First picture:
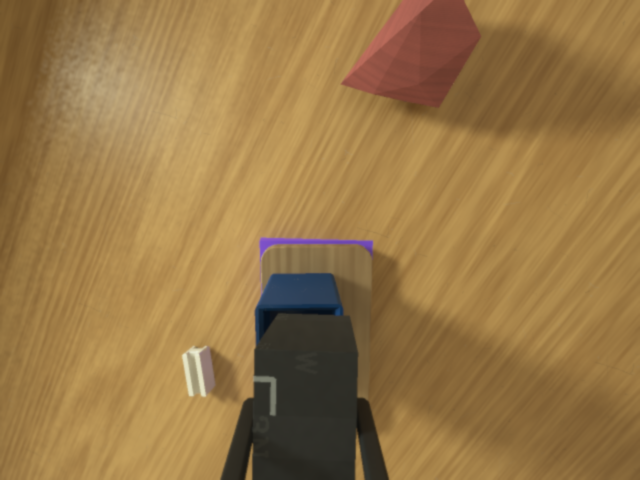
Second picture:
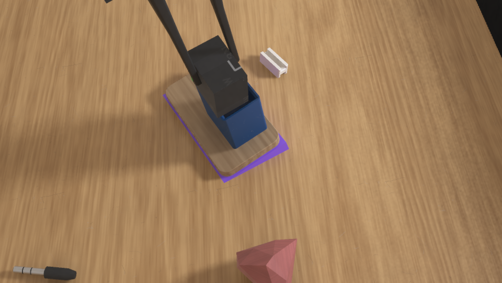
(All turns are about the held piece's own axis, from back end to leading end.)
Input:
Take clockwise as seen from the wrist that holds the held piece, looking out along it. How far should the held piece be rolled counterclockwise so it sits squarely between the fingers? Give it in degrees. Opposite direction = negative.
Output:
0
